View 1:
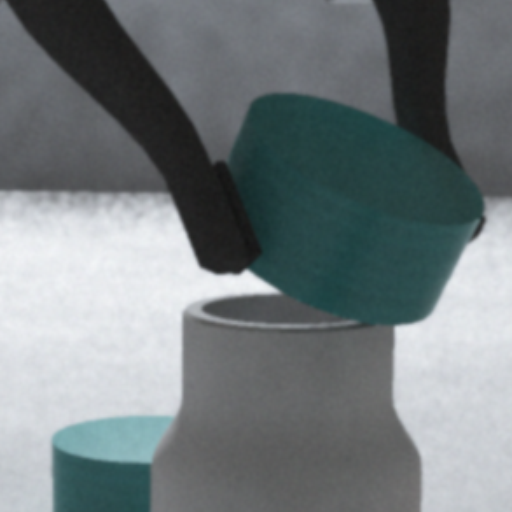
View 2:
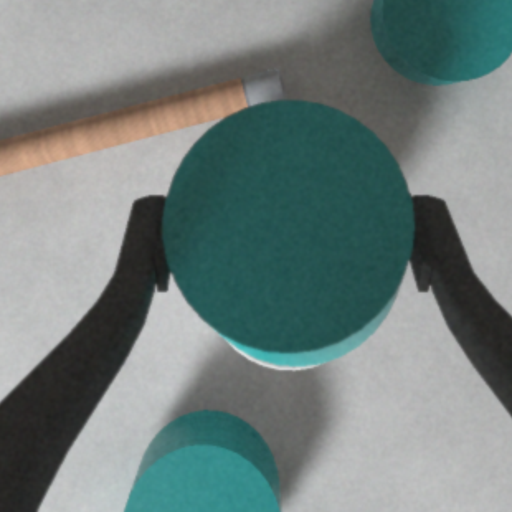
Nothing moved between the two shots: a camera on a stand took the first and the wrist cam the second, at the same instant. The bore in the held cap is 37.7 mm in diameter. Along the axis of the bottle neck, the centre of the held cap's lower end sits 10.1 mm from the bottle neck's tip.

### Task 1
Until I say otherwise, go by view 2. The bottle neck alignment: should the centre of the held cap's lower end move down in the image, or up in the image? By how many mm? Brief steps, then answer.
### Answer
Leading end at x=293, y=242, bottle neck at x=290, y=275
Gap along the axis ≈ 10.1 mm
Pushed straight on, it lands at x=290, y=232
Its miss has a component of 43.5 px up in the image
Scale that way ≈ 5.01 px/mm
Offset = 43.5 / 5.01 = 8.7 mm
Answer: Down, 8.7 mm
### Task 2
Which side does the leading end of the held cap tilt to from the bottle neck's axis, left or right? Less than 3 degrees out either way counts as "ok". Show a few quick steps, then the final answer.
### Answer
Leading end at x=293, y=242
10 mm back along its center line: x=289, y=226
If it were straight, that would be at x=297, y=253
The difference has a component of 6.9 px left
At about 5.6 px/mm, that's 6.9 / 5.6 = 1.2 mm
Its rear end leans asin(1.2 / 10) = 7° that way, so its leading end points right
Answer: Right
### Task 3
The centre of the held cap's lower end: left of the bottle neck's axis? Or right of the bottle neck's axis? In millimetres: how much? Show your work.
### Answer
Leading end at x=293, y=242, bottle neck at x=290, y=275
Gap along the axis ≈ 10.1 mm
Pushed straight on, it lands at x=290, y=232
Its miss has a component of 0.8 px right
Scale that way ≈ 4.76 px/mm
Offset = 0.8 / 4.76 = 0.2 mm
Answer: Right, 0.2 mm
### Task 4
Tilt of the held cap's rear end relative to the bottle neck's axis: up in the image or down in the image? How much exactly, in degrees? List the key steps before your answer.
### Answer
Leading end at x=293, y=242
10 mm back along its center line: x=289, y=226
If it were straight, that would be at x=297, y=253
The difference has a component of 25.6 px up in the image
At about 5.87 px/mm, that's 25.6 / 5.87 = 4.4 mm
Its rear end leans asin(4.4 / 10) = 26° that way, so its leading end points down in the image
Answer: Up, 26 degrees
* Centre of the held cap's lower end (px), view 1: x=321, y=256
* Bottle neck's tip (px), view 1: x=288, y=308
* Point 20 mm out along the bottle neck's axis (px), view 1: x=290, y=192
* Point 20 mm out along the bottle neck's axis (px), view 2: x=296, y=305
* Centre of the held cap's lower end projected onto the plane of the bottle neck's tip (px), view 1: x=320, y=315
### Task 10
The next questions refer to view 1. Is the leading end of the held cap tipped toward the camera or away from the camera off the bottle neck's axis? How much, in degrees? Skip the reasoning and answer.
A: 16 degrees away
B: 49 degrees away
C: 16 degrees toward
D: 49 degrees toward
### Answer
A
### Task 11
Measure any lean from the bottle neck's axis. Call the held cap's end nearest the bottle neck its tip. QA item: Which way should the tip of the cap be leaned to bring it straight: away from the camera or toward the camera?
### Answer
The tip should be leaned 16° toward the camera.
